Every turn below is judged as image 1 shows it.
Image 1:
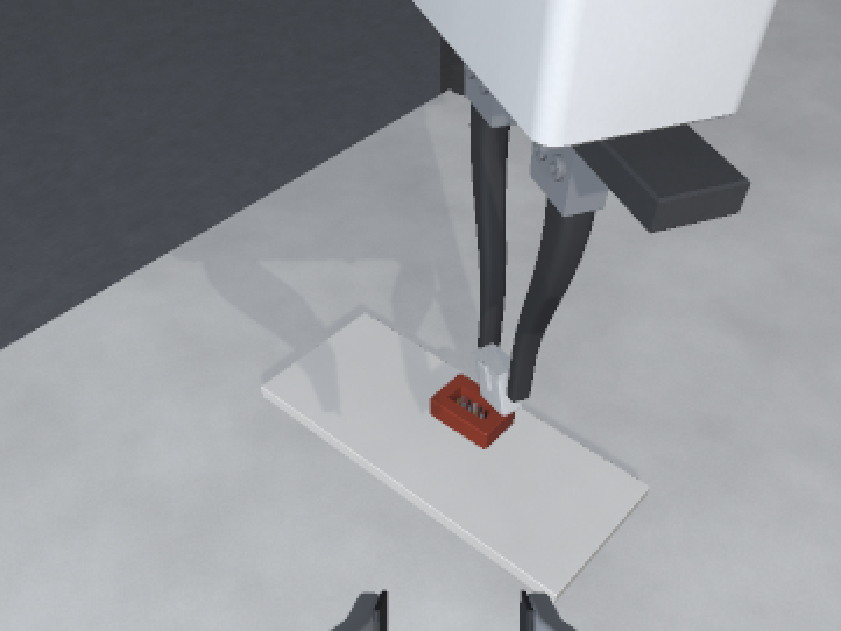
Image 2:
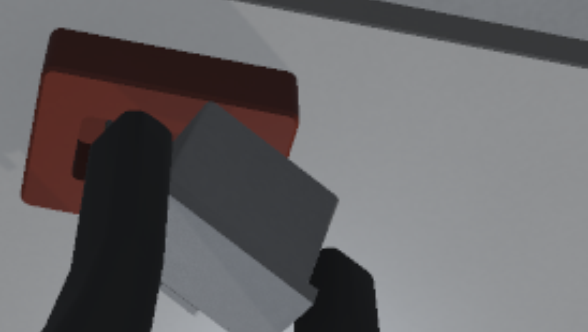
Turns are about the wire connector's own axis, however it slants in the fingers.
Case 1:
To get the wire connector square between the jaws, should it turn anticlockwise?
no
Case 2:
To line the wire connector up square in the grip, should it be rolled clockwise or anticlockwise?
clockwise
